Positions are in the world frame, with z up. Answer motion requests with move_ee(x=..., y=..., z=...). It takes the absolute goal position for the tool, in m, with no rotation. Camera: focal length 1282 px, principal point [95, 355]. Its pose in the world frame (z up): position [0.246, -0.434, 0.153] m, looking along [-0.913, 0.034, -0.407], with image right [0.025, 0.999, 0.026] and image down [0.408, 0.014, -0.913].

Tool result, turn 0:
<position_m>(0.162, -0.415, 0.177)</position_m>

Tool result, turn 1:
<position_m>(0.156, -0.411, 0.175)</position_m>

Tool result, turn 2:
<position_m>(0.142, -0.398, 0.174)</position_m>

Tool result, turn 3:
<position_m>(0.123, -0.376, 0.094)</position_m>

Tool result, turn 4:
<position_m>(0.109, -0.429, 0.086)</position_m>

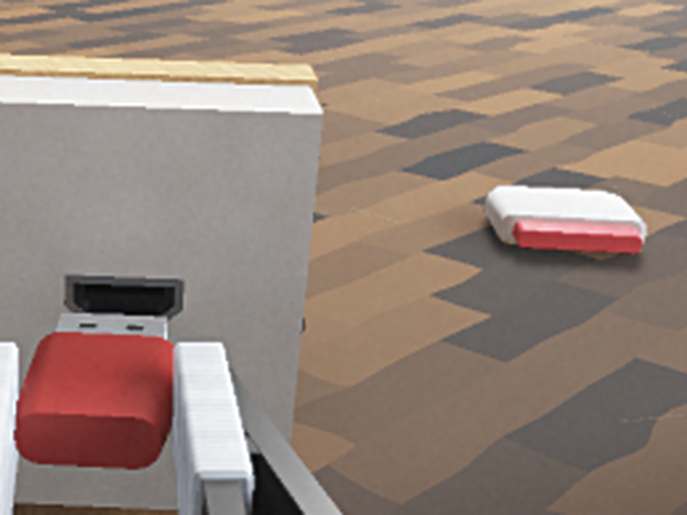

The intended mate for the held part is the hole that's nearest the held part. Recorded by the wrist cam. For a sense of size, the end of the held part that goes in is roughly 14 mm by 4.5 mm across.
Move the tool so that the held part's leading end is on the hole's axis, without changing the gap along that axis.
move_ee(x=0.109, y=-0.428, z=0.086)

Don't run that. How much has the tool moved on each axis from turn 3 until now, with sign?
(-0.014, -0.053, -0.008)

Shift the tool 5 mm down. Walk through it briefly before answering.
Now at (0.109, -0.429, 0.086)
Move by (0.000, 0.000, -0.005)
x: 0.109 + 0.000 = 0.109
y: -0.429 + 0.000 = -0.429
z: 0.086 - 0.005 = 0.081
Answer: move_ee(x=0.109, y=-0.429, z=0.081)
